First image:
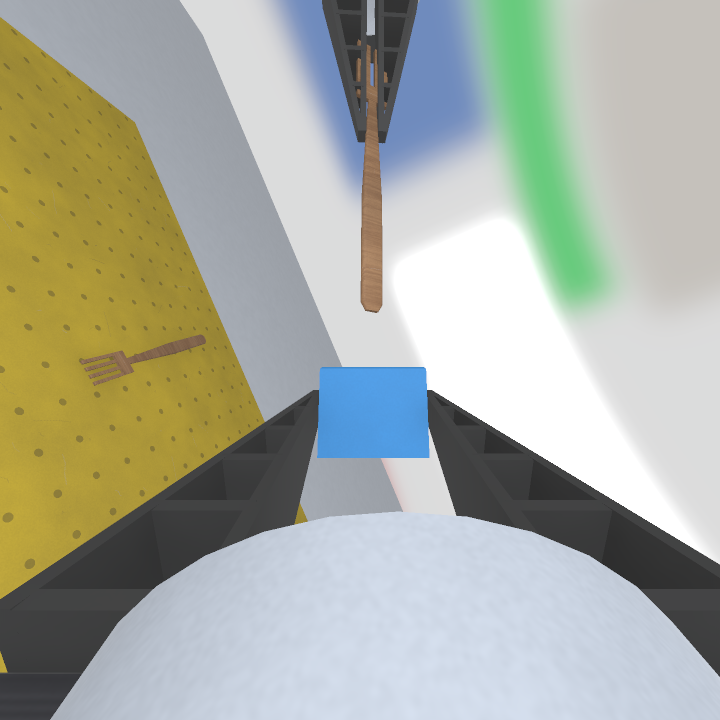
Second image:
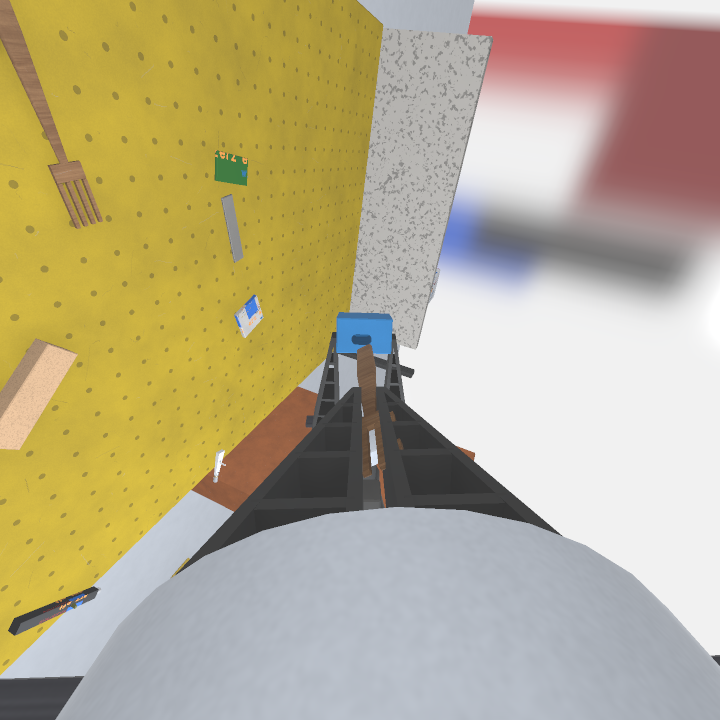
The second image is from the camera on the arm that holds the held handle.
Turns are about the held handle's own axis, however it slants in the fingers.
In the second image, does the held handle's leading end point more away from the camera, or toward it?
away
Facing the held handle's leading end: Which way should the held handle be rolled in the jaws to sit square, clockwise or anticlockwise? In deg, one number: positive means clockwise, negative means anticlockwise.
-24
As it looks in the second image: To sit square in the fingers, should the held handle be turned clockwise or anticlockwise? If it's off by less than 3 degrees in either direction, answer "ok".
clockwise
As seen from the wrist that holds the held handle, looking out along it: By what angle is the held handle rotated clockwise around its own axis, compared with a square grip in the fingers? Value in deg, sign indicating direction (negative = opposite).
-24
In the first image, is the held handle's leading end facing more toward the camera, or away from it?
toward
